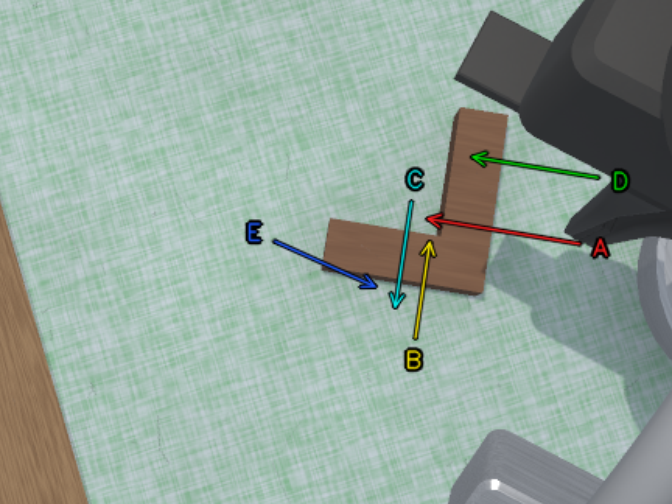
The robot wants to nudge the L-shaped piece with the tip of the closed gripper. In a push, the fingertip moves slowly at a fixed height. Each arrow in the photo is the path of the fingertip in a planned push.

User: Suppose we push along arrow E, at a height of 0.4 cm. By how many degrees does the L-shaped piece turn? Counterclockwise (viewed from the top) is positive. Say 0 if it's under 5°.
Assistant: 20
